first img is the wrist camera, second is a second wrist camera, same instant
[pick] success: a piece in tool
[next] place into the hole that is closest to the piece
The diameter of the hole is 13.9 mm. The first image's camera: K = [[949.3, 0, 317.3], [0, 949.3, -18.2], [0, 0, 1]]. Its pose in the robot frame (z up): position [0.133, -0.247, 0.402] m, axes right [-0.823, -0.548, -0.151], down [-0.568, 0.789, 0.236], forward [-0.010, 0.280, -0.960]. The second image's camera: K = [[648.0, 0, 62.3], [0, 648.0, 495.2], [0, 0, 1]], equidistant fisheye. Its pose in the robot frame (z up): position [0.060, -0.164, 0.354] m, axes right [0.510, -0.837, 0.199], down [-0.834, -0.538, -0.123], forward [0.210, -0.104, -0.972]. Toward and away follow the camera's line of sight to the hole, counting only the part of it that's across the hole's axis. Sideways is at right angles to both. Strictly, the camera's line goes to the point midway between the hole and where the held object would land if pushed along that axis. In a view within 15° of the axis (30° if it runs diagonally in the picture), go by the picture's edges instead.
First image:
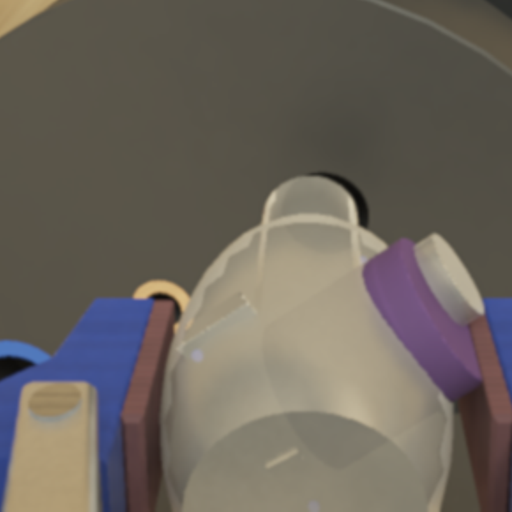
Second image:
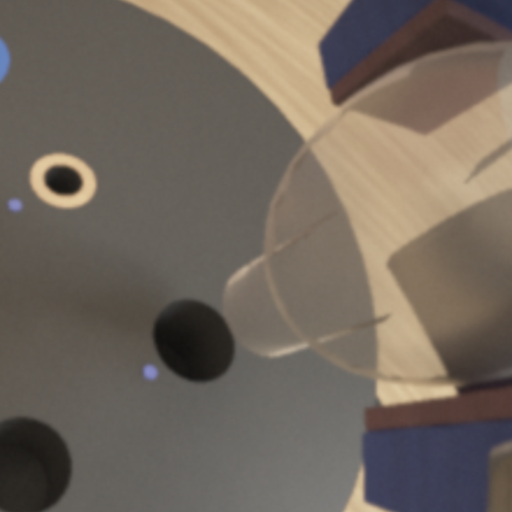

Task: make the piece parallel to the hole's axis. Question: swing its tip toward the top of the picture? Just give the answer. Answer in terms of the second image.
no

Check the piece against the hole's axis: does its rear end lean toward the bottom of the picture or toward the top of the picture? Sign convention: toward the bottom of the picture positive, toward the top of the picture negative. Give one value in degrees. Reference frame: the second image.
6.7

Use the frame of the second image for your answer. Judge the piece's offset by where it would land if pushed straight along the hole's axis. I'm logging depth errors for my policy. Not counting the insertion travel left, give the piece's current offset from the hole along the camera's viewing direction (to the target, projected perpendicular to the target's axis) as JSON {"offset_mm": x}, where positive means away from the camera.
{"offset_mm": 4.6}

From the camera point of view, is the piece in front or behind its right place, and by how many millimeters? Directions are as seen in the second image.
Behind, 4.6 mm

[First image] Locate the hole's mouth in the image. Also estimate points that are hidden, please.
[325, 213]

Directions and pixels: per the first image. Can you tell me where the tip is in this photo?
[310, 217]

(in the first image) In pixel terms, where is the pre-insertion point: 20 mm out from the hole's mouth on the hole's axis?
[304, 282]

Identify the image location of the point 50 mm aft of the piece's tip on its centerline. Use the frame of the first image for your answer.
[305, 479]

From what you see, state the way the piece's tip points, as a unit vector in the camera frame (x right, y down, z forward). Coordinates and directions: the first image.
[0.00, -0.24, 0.97]

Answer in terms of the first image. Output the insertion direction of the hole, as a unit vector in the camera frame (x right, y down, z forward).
[0.15, -0.24, 0.96]

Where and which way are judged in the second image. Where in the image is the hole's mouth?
[195, 340]

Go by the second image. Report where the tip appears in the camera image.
[263, 311]

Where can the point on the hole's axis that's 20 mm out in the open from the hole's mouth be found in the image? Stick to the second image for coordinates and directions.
[254, 287]

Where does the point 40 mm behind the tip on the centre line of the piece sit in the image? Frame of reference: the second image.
[467, 218]

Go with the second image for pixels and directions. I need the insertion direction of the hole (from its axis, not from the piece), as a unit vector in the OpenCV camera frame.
[-0.20, 0.12, 0.97]

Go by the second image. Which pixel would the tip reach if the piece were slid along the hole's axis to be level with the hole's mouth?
[227, 339]

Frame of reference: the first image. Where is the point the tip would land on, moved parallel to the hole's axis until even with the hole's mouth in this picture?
[322, 180]
